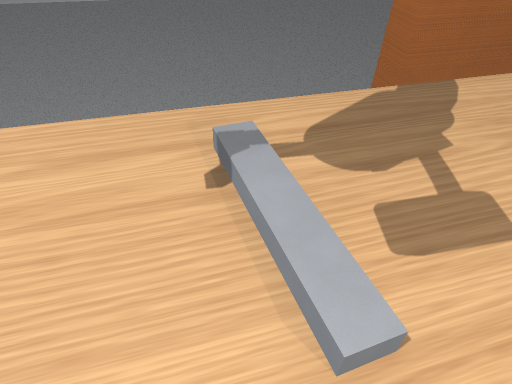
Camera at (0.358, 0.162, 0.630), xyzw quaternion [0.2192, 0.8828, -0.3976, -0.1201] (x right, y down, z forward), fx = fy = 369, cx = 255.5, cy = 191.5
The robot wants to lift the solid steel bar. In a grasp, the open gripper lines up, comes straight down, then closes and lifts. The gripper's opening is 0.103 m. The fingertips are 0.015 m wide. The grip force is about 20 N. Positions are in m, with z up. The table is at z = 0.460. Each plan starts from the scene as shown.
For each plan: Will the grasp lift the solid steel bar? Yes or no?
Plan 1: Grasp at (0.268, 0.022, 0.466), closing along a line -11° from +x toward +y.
Yes
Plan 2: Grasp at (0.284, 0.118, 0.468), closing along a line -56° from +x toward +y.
No
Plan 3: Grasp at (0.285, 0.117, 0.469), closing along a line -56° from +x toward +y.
No
